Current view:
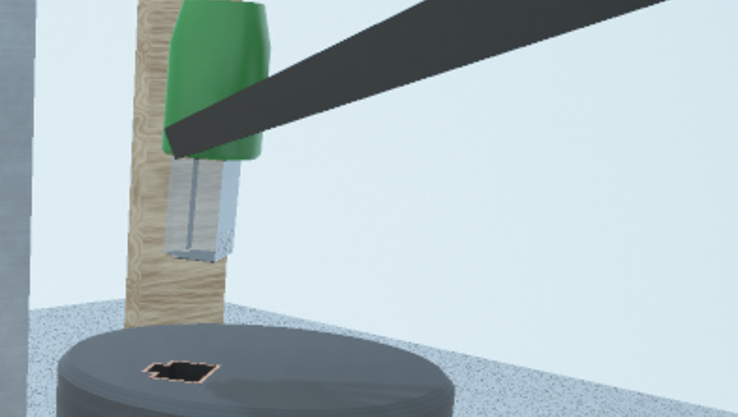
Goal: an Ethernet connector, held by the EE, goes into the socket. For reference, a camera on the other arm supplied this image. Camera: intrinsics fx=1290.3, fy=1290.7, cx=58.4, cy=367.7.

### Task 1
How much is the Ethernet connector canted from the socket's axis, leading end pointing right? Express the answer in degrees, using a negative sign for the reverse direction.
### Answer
-2

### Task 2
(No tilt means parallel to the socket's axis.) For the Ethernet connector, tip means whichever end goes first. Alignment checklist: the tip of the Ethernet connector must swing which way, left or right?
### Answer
right

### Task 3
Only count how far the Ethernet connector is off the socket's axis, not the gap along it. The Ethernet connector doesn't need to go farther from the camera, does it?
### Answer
Yes, it does.

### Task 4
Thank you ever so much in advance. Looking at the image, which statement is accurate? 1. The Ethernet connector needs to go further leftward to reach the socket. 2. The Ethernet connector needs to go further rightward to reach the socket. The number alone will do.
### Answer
1

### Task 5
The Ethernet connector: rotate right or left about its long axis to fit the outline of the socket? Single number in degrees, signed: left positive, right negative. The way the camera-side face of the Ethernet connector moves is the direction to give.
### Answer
0

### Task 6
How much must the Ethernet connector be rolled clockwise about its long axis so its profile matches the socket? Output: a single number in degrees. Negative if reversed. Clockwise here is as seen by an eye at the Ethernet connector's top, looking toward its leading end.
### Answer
0

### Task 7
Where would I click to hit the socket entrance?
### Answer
(185, 371)

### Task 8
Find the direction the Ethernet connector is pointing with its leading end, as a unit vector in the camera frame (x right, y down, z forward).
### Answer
[-0.06, 0.97, 0.24]

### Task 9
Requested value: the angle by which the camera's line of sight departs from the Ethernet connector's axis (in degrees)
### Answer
82

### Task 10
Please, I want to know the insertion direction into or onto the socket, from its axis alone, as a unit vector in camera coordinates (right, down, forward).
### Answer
[-0.03, 0.97, 0.23]

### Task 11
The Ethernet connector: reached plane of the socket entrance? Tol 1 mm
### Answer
No

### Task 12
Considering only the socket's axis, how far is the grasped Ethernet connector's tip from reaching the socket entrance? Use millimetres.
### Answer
19 mm

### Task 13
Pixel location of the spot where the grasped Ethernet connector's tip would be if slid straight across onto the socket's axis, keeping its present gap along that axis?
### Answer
(192, 252)

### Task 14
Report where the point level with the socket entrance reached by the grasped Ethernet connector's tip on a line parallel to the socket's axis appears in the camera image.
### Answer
(196, 376)
